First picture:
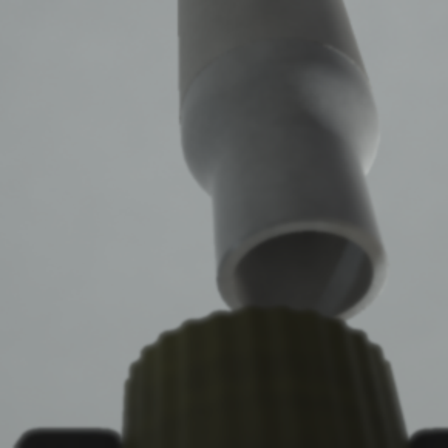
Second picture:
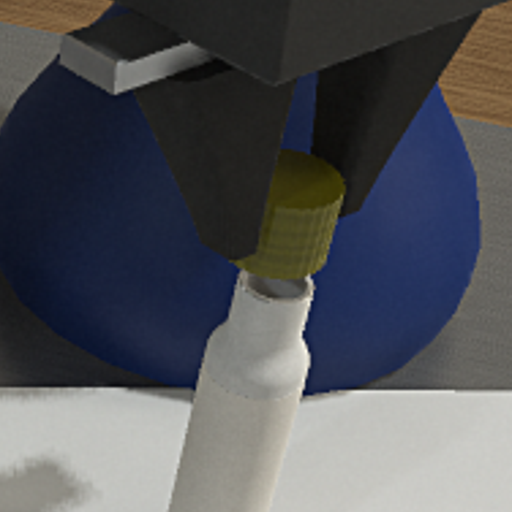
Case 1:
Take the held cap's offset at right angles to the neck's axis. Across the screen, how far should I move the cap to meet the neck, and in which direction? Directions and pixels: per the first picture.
4.8 mm to the right
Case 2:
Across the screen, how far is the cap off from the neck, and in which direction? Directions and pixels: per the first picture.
4.8 mm to the left
